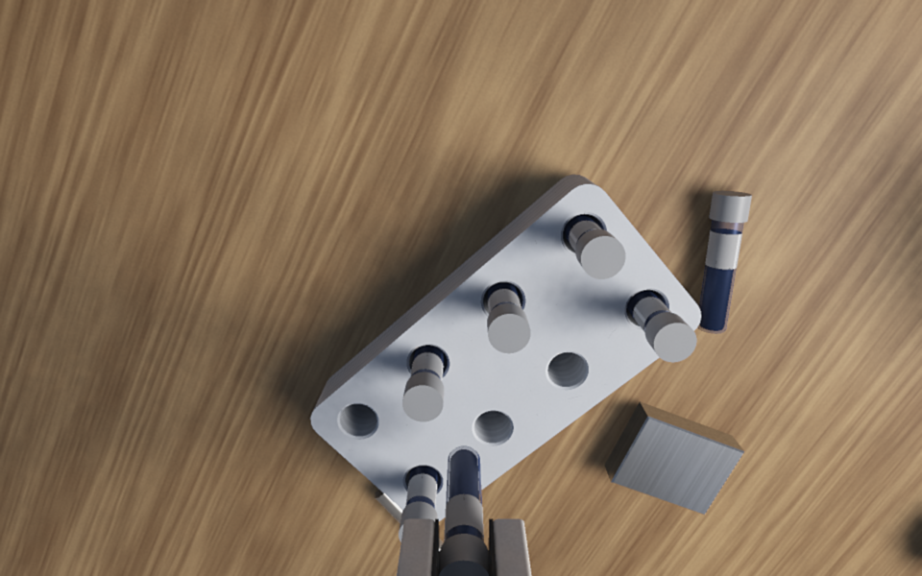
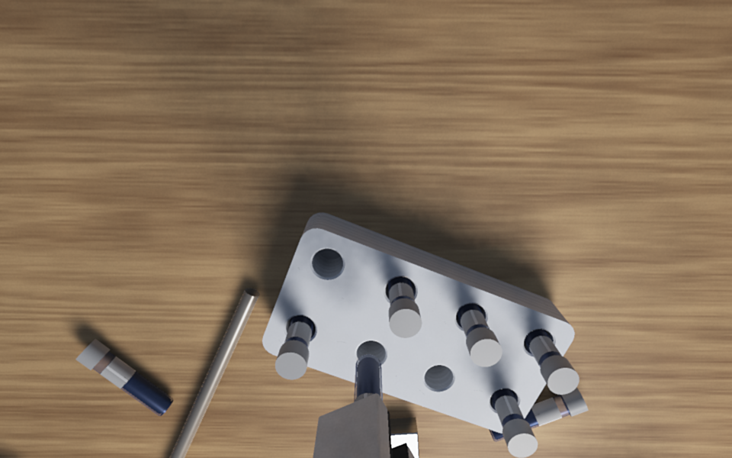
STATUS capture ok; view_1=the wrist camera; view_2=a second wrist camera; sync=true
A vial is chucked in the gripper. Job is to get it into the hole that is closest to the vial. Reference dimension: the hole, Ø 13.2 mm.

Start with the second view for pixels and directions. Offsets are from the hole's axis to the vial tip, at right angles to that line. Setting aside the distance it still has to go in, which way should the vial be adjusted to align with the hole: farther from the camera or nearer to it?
Farther

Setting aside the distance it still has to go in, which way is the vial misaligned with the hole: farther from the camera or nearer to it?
Nearer

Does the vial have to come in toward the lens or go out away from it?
out

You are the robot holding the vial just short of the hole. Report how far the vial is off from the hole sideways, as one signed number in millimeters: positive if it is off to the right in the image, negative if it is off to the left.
-1.1 mm

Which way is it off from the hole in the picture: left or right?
Left

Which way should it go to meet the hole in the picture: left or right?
Right
